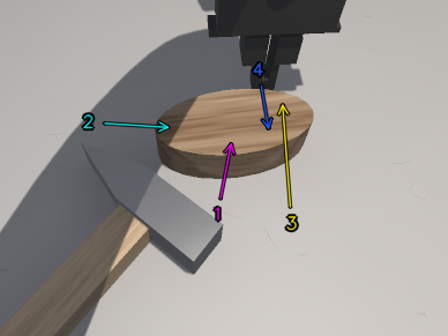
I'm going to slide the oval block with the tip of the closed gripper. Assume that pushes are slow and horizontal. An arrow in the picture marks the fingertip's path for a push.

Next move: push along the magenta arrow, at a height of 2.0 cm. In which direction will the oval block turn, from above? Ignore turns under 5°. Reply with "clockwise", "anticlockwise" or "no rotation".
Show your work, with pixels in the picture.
The push goes from (220, 198) to (231, 143).
In the picture, it goes mostly up.
The center of mass is at (233, 133).
The push's line passes through the center of mass.
Pushing up, through the center of mass, slides it with almost no turn.
Answer: no rotation
